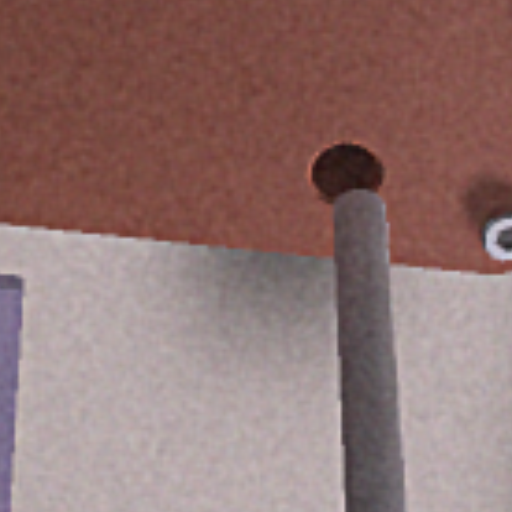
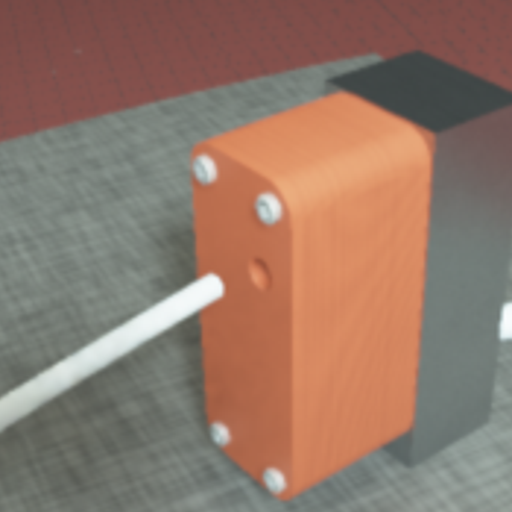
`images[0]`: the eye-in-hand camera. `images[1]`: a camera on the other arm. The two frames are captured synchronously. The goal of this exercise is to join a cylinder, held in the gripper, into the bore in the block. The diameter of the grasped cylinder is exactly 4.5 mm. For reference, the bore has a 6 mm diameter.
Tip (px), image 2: (214, 285)
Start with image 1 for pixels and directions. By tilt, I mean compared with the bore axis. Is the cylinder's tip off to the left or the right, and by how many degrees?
The right, 4°
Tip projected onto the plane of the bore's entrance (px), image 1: (350, 150)
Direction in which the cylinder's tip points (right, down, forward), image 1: [-0.08, -0.78, 0.62]
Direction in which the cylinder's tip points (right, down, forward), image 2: [0.72, -0.51, 0.47]
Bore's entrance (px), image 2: (260, 274)
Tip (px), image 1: (359, 209)
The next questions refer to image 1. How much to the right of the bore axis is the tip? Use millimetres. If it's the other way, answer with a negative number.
0.7
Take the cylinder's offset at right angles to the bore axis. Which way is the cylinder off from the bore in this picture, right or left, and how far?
Right, 0.7 mm
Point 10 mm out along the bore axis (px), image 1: (355, 243)
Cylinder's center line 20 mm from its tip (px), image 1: (369, 384)
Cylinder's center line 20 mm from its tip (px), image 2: (131, 335)
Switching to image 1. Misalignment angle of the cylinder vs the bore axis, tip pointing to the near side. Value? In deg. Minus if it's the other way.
5
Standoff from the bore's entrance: 8.8 mm
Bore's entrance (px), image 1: (345, 174)
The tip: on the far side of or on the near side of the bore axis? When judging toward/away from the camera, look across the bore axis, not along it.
Near side
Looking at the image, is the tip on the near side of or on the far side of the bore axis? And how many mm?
2.4 mm to the near side
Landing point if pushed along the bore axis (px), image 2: (252, 268)
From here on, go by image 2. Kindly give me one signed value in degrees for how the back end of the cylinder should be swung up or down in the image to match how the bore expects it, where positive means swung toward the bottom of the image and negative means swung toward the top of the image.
-5°
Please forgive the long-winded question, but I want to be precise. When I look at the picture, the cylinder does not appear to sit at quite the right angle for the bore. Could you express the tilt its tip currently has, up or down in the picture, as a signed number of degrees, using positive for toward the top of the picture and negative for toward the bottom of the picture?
+5°
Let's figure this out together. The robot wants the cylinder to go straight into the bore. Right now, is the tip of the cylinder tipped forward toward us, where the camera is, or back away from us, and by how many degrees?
Back away from us, 3 degrees.
